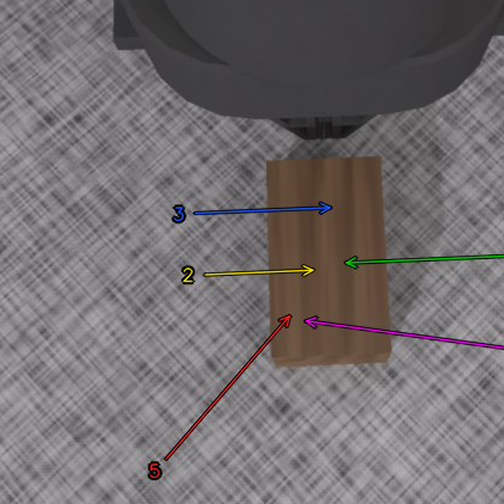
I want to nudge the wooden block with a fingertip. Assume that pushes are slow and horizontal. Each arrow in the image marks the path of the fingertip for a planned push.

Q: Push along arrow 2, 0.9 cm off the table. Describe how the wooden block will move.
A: It slides along with almost no turn.
